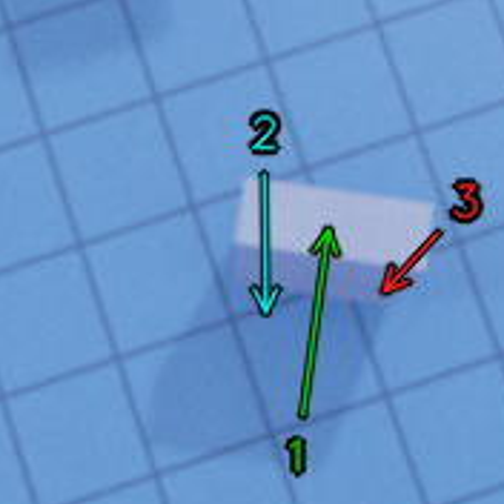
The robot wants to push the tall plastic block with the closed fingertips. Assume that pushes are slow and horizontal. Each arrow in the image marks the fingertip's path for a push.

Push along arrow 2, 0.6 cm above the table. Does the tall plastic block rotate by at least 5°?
Yes
